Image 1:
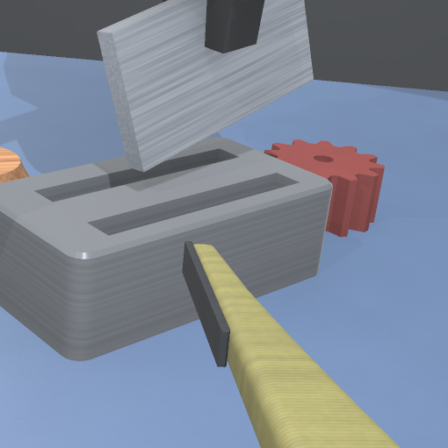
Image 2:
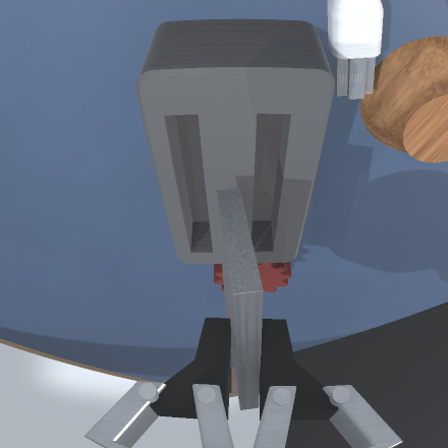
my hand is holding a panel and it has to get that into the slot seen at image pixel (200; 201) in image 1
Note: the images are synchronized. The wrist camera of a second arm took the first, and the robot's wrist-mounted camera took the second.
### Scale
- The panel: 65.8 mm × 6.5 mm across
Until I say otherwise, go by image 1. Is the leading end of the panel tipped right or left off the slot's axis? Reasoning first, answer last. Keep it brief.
Leading end at (225, 121)
30 mm back along its center line: (207, 17)
If it were straight, that would be at (238, 12)
The difference has a component of 29.8 px left
At about 3.83 px/mm, that's 29.8 / 3.83 = 7.8 mm
Its tail end leans asin(7.8 / 30) = 15° that way, so its leading end points right
Answer: right
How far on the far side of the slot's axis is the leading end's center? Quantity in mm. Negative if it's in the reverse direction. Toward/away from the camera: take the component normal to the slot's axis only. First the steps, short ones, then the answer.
Image 1: leading end at (225, 121), slot at (200, 201)
Image 2: leading end at (232, 268), slot at (192, 198)
Let g be the gap along the axis, d the offset away from image 1's camera, and s the offset to the right in image 1
s ≈ 4.4 mm
In image 1 it looks 22.7 mm out along the axis: 0.92 g + 0.38 d = 22.7
In image 2 it looks 14.8 mm across the axis (right is positive): 0.8 d - 0.61 s = 14.8
Solving: g = 15.6 mm, d = 21.9 mm
Answer: +21.9
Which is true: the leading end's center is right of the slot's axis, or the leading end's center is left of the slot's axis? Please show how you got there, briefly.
Leading end at (225, 121), slot at (200, 201)
Gap along the axis ≈ 15.5 mm
Pushed straight in, it lands at (219, 173)
Its miss has a component of 16.0 px right
Scale that way ≈ 3.67 px/mm
Offset = 16.0 / 3.67 = 4.4 mm
Answer: right
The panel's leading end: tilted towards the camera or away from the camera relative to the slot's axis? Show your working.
If it were straight, the panel would be seen about 73° from end-on
It's seen about 68° from end-on
Its tail end leans 73 - 68 = 5° towards the camera, so its leading end points away from the camera
Answer: away
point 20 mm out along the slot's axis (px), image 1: (208, 128)
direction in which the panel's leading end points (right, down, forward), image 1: [0.23, 0.86, 0.46]
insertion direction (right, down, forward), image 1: [-0.05, 0.91, 0.42]
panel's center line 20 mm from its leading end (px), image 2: (240, 316)
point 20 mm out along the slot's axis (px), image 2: (189, 251)
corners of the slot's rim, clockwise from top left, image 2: (164, 115), (198, 114), (212, 252), (190, 252)
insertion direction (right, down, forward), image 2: [-0.03, -0.82, 0.57]
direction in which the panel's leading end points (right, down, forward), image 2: [-0.16, -0.65, 0.75]
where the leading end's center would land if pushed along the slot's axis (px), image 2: (231, 230)
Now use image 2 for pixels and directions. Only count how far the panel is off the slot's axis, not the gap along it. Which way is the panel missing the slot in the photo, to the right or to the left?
It's missing it to the right.
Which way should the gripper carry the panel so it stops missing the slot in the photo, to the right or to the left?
It should carry it to the left.
